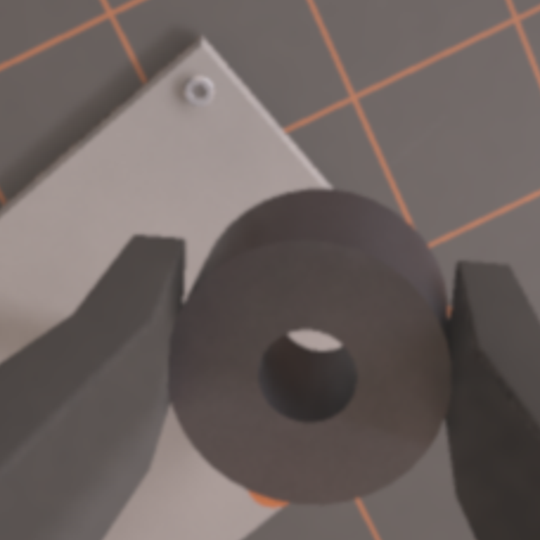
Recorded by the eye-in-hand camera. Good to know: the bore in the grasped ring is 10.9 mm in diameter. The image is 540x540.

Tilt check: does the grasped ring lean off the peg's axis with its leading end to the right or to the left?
right

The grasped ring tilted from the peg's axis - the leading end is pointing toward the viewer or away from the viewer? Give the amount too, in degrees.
away, 4 deg

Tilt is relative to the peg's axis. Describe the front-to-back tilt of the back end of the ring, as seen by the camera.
Leaning toward the camera

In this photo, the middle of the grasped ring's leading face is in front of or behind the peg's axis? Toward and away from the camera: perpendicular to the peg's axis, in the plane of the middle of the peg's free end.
in front

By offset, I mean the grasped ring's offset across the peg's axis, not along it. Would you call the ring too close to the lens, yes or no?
Yes
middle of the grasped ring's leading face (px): (321, 309)
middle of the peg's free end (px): (275, 482)
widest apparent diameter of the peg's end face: 57 px
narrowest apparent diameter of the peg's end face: 50 px
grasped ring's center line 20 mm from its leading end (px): (308, 372)
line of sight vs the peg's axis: 29 deg
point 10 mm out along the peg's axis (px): (284, 519)
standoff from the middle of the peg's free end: 0.0085 m
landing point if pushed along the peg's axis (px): (311, 286)
